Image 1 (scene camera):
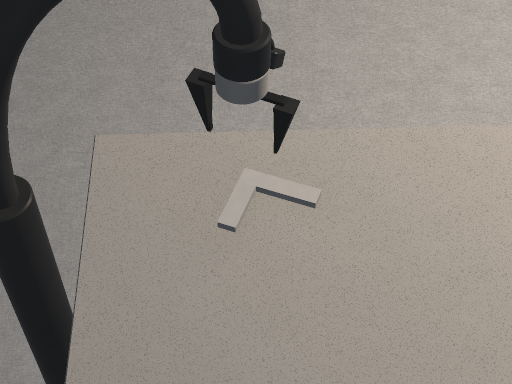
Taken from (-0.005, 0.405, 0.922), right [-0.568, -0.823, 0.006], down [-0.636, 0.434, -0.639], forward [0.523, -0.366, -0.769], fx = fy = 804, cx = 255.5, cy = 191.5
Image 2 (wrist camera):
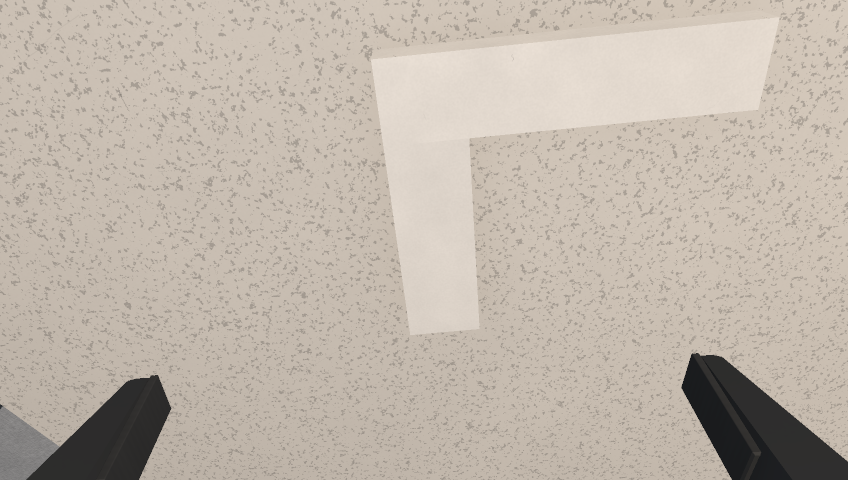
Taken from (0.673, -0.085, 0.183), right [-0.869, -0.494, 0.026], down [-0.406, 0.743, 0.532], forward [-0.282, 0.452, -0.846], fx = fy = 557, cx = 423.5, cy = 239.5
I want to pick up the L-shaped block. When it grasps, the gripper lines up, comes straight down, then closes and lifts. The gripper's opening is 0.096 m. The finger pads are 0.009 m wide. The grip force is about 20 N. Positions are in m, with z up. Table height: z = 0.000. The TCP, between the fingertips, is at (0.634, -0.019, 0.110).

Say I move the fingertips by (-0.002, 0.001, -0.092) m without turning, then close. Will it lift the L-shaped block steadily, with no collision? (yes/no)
no
